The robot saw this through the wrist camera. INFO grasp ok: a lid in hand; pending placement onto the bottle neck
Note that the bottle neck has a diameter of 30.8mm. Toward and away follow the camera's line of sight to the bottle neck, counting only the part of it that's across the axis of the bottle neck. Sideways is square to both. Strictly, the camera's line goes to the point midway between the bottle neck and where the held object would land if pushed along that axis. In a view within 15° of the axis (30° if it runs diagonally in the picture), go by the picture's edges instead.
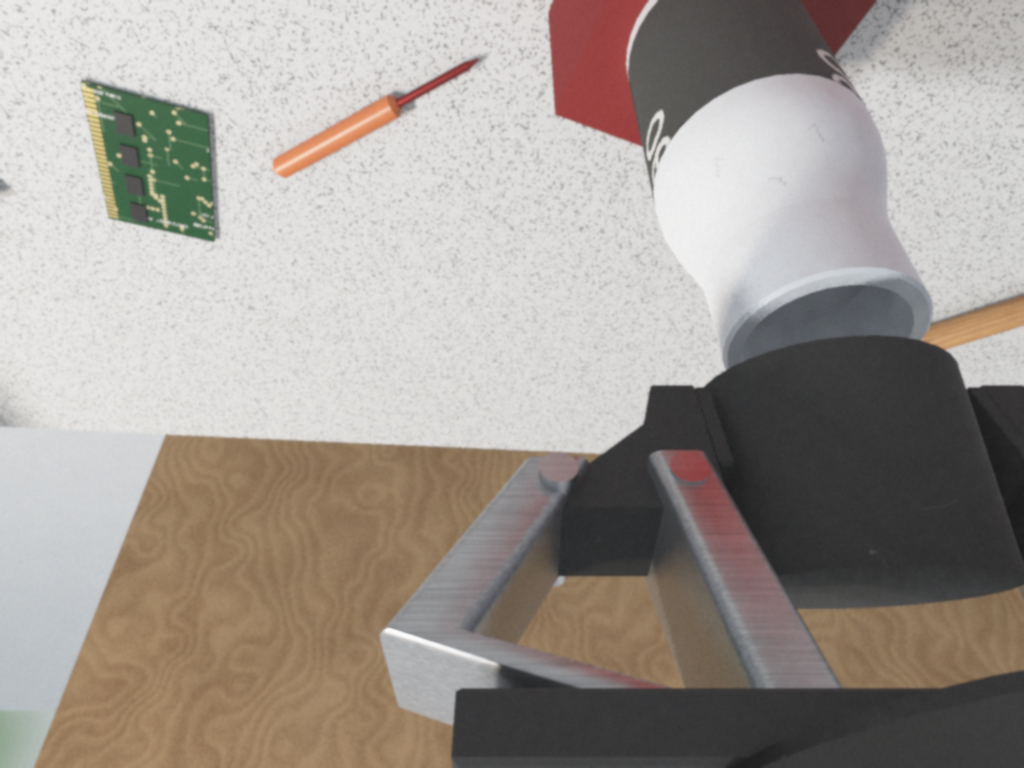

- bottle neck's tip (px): (824, 343)
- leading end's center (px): (816, 394)
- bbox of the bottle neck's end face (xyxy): [727, 273, 929, 399]
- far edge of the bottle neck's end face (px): (841, 392)
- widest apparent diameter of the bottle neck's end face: 209 px
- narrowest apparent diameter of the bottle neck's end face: 114 px
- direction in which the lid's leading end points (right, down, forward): [0.01, -0.90, 0.44]
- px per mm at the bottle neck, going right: 7.0
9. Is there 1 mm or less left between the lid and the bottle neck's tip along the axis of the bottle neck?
no
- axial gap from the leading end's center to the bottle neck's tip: 9 mm
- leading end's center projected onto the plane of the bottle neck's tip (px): (800, 348)
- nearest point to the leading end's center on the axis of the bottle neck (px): (842, 390)
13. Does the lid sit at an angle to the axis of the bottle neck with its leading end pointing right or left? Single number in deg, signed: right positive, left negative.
7
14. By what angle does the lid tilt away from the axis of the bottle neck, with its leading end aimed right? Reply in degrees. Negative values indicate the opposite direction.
7
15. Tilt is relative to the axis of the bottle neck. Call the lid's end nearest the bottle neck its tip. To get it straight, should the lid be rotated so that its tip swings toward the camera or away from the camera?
Away from the camera
